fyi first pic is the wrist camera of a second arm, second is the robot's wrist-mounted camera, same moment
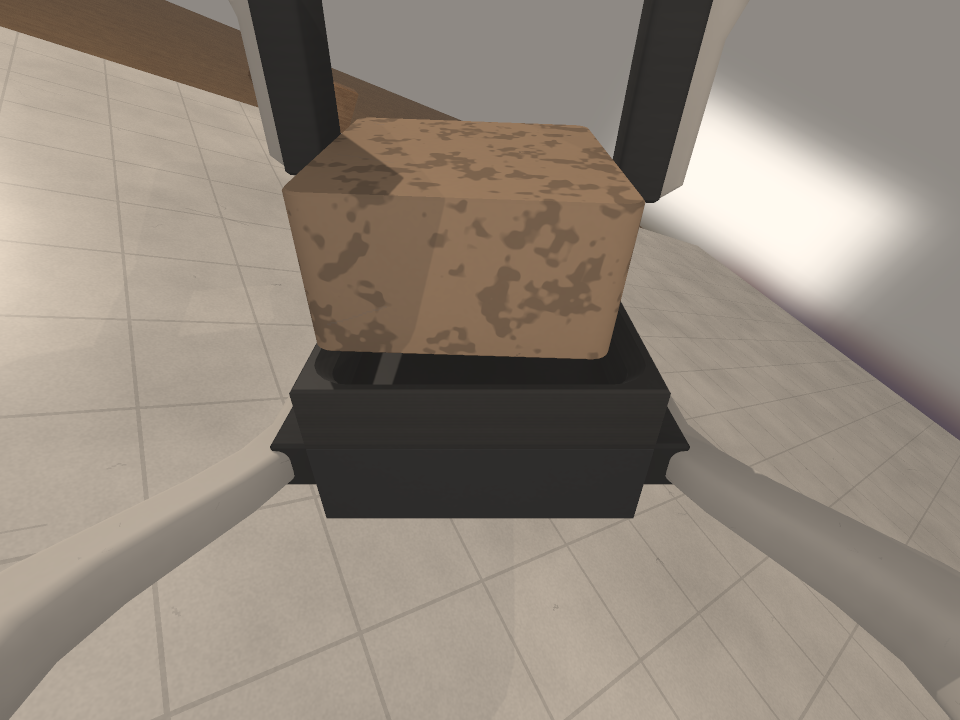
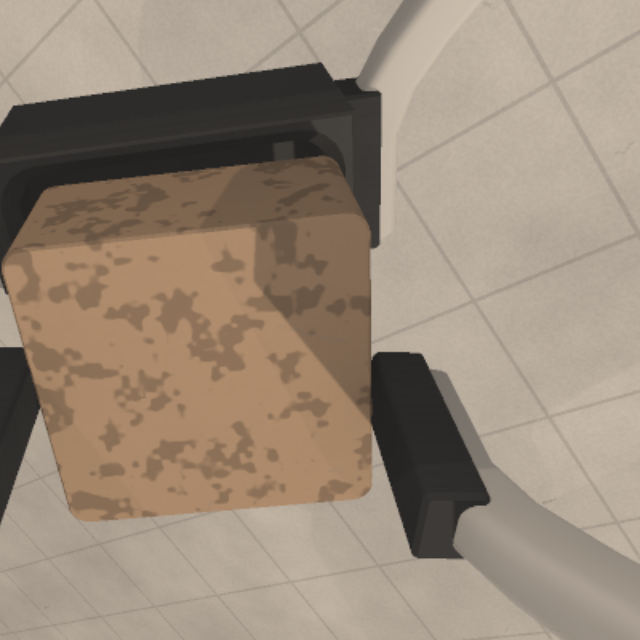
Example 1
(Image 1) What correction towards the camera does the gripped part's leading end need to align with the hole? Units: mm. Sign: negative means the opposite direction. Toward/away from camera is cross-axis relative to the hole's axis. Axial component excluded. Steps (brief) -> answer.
Image 1: leading end at [467, 284], hole at [479, 302]
Image 2: leading end at [204, 305], hole at [190, 301]
Let g be the gap along the axis, d the offset away from image 1's camera, and s the offset to the right in image 1
s ≈ -2.1 mm
In image 1 it looks 2.9 mm out along the axis: 0.89 g + 0.46 d + 0.01 s = 2.9
In image 2 it looks 0.7 mm out along the axis: 0.51 g + 0.85 d + 0.11 s = 0.7
Solving: g = 3.9 mm, d = -1.3 mm
Answer: -1.3

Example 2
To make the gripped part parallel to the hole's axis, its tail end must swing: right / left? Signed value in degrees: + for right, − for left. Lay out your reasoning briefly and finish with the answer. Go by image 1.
Leading end at [467, 284]
20 mm back along its center line: [469, 155]
If it were straight, that would be at [465, 153]
The difference has a component of 4.3 px right
At about 7.2 px/mm, that's 4.3 / 7.2 = 0.6 mm
Its tail end leans asin(0.6 / 20) = 2° that way, so its leading end points left
Answer: -2

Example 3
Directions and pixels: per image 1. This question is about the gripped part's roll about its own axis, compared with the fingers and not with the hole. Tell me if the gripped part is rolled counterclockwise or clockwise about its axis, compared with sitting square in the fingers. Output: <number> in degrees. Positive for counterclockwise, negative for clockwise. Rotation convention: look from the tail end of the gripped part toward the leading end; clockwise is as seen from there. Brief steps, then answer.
Across its leading end, its midline runs from [348, 280] to [586, 288]
Square in the fingers, that would run from [352, 272] to [587, 295]
So it's rolled about 7° counterclockwise
Answer: 7

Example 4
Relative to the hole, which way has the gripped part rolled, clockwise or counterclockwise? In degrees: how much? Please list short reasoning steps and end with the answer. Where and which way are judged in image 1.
Across its leading end, its midline runs from [348, 280] to [586, 288]
Matched to the hole, that would run from [347, 280] to [585, 287]
So it's rolled about 1° clockwise
Answer: Clockwise, 1°

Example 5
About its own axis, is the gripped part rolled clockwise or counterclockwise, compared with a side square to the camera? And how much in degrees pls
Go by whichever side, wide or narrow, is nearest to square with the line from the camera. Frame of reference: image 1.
Clockwise, 2°

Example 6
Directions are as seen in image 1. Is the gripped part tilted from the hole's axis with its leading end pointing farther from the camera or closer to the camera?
Farther

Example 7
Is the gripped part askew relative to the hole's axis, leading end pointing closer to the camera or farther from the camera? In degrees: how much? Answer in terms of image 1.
Farther, 3°
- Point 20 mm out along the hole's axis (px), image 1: [479, 180]
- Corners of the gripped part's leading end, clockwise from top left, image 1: [371, 232], [569, 239], [611, 361], [312, 351]
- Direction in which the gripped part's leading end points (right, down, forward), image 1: [-0.03, 0.79, 0.62]
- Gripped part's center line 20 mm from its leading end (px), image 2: [202, 385]
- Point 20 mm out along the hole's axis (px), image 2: [192, 383]
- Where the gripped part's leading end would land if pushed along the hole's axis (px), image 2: [203, 291]
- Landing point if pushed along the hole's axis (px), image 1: [467, 305]

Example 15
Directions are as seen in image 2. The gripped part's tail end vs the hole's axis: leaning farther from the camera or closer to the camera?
Closer

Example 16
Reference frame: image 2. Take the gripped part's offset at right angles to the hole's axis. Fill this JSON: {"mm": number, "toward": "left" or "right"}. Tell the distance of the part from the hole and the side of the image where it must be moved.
{"mm": 1.9, "toward": "left"}
